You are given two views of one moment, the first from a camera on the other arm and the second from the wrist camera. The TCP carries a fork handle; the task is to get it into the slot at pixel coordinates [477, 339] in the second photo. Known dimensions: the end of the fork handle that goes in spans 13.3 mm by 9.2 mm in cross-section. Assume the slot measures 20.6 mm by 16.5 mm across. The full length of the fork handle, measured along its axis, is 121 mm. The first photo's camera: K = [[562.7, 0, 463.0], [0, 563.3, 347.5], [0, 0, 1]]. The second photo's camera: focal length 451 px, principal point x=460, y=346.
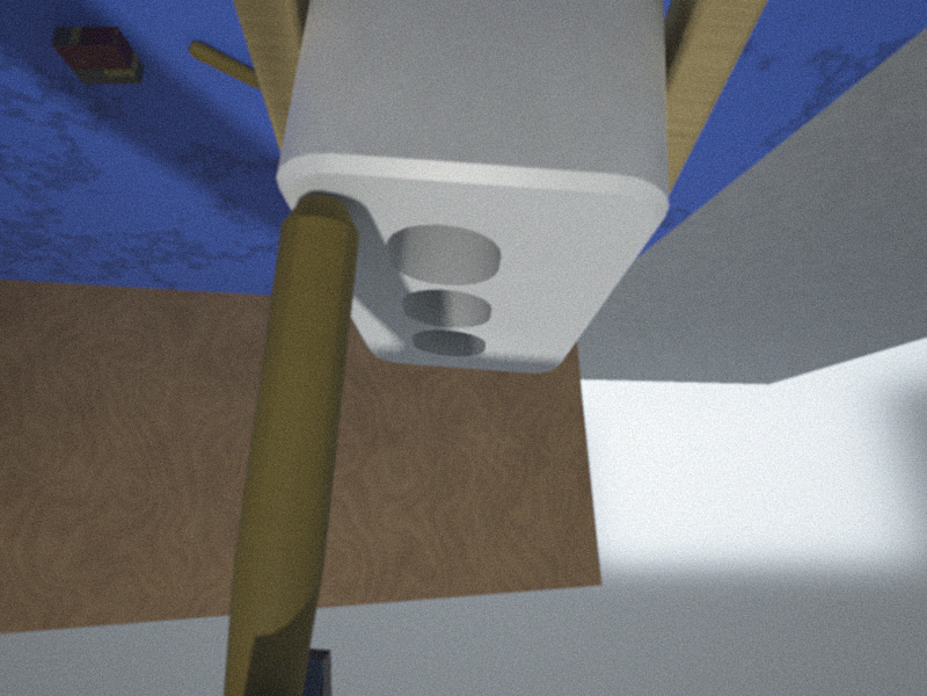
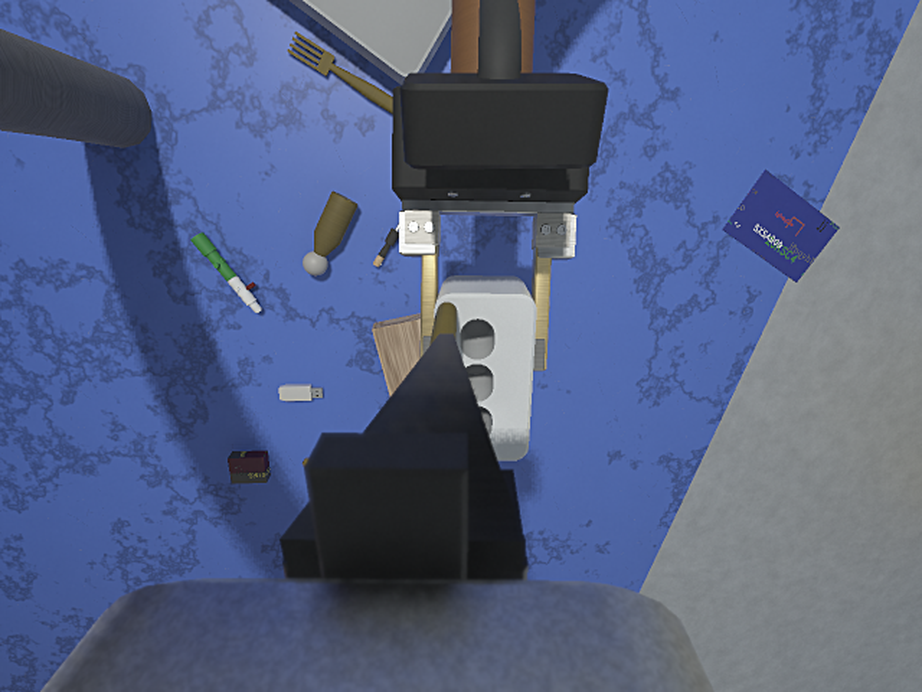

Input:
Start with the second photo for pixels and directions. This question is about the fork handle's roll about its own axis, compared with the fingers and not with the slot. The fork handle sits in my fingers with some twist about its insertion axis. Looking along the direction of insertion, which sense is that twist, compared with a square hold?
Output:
Clockwise

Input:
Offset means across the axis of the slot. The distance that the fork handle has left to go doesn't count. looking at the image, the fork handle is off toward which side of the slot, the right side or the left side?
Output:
the left side

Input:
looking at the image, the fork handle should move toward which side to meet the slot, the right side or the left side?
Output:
the right side

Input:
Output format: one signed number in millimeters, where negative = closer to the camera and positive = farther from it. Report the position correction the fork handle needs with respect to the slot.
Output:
12.2

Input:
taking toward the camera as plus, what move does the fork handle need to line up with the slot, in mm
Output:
-12.2 mm

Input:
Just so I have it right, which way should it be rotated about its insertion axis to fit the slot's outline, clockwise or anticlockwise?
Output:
Anticlockwise

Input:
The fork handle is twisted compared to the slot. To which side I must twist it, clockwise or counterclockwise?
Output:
Counterclockwise

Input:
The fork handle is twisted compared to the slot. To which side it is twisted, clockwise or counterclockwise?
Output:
Clockwise

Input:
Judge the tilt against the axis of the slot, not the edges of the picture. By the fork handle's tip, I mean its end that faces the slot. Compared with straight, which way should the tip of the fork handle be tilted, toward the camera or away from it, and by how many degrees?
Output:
Away from the camera, 3°
